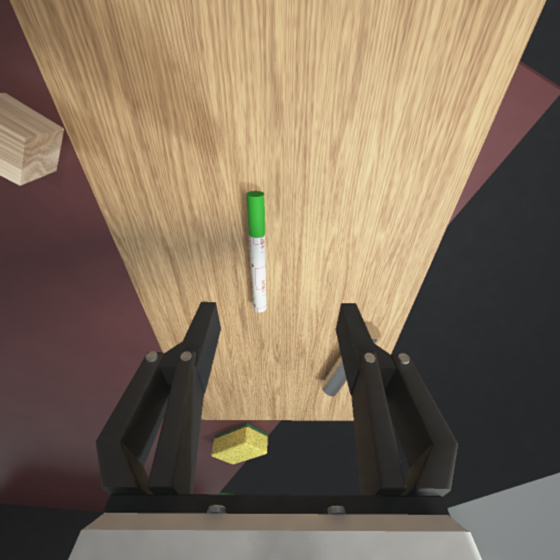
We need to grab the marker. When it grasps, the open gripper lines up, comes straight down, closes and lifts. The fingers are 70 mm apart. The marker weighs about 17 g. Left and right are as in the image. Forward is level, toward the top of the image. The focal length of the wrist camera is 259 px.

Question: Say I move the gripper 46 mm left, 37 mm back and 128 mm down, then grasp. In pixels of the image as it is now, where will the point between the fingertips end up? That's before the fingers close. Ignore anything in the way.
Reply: [236, 254]

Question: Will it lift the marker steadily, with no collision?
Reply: Yes

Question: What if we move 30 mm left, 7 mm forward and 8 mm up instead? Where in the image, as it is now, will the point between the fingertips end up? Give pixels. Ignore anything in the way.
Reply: [223, 318]

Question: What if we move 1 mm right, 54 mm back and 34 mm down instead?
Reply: [279, 332]

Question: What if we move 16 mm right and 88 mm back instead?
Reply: [299, 394]

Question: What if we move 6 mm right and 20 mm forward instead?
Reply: [290, 290]
